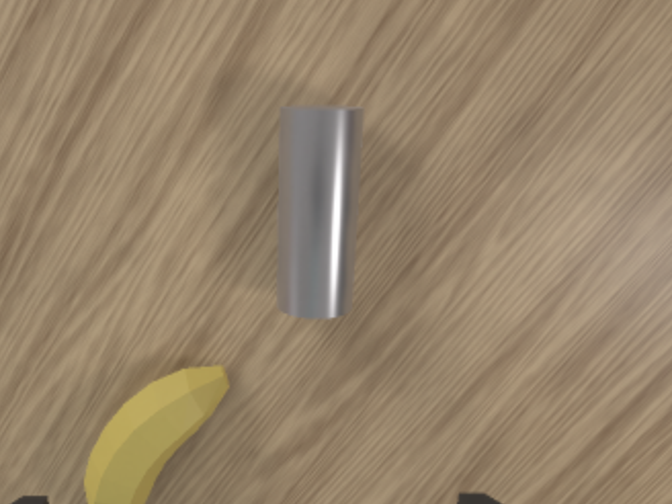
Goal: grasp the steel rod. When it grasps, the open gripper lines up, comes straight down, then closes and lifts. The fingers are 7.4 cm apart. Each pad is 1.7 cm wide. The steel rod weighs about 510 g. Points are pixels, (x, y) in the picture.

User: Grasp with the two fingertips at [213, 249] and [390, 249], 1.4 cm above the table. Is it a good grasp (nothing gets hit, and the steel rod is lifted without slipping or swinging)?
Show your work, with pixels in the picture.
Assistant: Way in: clear.
The fingers overlap it by 1.8 cm from their tips.
Width at the pads: 3.2 cm
Once gripped, the pads press on it head-on.
Weight: about 510 g
Center of mass: [317, 212], 1.6 cm horizontally from the middle of where it's gripped
The pads can hold that.
Answer: Yes.
